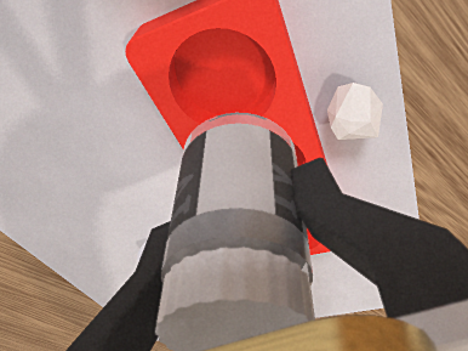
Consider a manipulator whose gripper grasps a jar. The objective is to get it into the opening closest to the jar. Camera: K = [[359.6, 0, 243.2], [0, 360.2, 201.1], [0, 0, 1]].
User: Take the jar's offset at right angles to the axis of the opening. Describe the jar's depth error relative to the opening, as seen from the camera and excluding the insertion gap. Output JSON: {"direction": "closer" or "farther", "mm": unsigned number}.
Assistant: {"direction": "farther", "mm": 4}

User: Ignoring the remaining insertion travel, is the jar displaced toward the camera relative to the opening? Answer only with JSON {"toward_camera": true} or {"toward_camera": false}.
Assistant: {"toward_camera": false}

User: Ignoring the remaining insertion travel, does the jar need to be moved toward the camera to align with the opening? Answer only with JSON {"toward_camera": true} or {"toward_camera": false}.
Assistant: {"toward_camera": true}

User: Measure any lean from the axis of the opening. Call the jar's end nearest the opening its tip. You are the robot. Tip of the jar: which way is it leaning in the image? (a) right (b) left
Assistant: b

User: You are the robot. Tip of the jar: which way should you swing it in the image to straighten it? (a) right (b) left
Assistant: a

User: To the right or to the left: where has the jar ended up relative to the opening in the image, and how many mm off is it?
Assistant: To the right, 10 mm

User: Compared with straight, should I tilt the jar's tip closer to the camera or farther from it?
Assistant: Farther from the camera.
